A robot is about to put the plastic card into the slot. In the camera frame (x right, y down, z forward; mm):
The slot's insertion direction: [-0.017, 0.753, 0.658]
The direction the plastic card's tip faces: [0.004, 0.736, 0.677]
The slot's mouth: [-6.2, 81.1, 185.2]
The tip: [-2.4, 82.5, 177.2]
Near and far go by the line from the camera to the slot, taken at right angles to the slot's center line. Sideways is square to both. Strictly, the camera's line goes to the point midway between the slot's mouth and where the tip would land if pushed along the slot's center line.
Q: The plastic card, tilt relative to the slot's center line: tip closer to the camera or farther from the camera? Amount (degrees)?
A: farther, 1°
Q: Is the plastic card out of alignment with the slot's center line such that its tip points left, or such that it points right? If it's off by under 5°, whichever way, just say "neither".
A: neither
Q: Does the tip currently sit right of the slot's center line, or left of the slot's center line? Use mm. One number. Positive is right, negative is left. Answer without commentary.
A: 3.7
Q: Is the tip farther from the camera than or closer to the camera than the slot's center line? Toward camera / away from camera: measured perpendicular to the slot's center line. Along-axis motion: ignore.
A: closer
